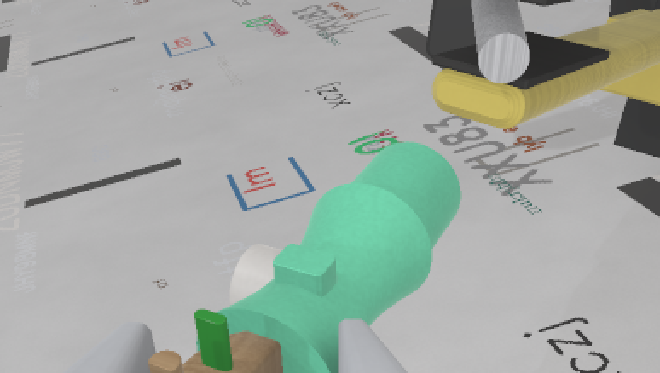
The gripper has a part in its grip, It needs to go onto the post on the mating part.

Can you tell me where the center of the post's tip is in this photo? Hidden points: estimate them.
(504, 59)

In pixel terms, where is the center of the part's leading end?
(414, 187)

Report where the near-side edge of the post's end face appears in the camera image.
(503, 33)

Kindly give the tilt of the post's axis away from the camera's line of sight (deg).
23

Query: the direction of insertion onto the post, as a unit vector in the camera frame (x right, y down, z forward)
[0.07, -0.69, 0.72]

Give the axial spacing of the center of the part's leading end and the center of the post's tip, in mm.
3.5

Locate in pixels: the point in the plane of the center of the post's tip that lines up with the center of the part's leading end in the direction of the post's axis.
(414, 177)

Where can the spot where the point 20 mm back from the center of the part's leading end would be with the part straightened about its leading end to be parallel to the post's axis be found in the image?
(413, 253)

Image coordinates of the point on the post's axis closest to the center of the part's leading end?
(505, 68)

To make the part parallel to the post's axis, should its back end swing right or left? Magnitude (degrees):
21° right

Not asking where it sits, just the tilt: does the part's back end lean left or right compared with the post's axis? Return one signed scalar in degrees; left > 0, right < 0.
21

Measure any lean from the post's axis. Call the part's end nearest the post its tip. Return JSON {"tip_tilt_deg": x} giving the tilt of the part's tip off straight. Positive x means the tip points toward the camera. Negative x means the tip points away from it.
{"tip_tilt_deg": -3}

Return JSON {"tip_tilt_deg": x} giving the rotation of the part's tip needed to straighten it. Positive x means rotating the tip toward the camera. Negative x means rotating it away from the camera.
{"tip_tilt_deg": 3}

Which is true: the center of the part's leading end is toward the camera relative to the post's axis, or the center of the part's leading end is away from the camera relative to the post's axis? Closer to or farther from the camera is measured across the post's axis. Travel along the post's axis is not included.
Away

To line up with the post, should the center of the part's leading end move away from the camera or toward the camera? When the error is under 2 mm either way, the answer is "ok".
Toward
